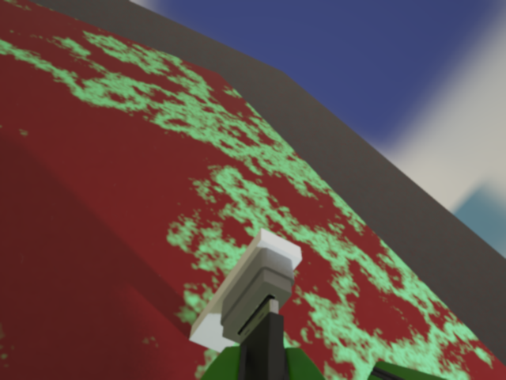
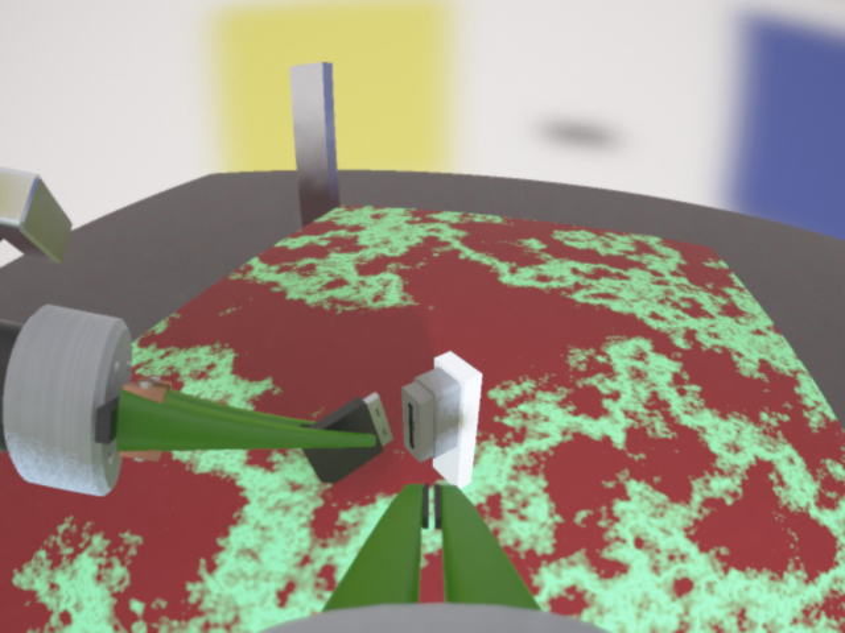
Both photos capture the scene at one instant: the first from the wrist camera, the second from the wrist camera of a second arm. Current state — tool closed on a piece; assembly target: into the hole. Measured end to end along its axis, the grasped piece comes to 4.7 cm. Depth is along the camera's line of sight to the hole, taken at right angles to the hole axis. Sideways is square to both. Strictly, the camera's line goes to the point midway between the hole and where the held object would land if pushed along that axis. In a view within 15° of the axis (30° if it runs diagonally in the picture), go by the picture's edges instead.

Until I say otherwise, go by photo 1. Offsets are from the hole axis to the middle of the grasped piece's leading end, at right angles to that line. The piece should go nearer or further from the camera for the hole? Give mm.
Further, 12.5 mm.
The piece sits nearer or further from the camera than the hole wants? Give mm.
Nearer, 12.5 mm.
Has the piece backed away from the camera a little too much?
No
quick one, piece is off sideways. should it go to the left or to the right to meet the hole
to the left
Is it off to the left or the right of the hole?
right
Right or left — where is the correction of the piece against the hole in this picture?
Left
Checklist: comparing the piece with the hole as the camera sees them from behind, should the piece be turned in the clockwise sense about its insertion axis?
Yes
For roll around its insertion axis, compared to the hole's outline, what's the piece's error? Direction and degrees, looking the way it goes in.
Counterclockwise 4°
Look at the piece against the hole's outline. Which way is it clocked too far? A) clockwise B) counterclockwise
B
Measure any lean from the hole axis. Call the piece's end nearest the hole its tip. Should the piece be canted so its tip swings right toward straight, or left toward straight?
Left
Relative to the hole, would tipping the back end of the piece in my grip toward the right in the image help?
Yes
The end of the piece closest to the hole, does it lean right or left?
It leans right.
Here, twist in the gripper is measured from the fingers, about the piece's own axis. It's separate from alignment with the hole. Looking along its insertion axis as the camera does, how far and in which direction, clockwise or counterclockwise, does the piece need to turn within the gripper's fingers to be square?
It needs to turn 26° counterclockwise in the fingers.
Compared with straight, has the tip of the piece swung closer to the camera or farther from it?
closer
